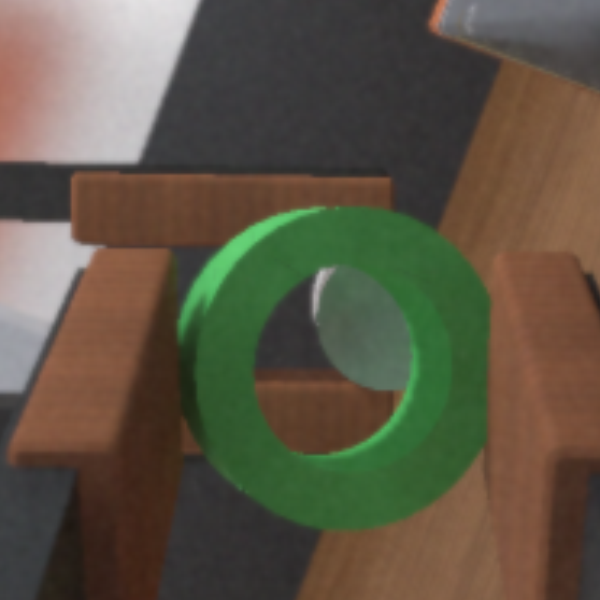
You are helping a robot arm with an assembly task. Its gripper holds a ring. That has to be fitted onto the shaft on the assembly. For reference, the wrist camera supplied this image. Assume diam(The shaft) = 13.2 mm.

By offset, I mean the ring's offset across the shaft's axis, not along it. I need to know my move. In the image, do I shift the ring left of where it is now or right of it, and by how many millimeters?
Right of it, 5.9 mm
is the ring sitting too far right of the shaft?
no
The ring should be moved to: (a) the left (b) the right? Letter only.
b
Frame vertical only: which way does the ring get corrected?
Toward the top
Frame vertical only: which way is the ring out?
Toward the bottom
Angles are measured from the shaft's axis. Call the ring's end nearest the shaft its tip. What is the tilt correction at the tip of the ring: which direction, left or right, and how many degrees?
Right, 18°
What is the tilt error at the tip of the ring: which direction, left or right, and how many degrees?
Left, 18°
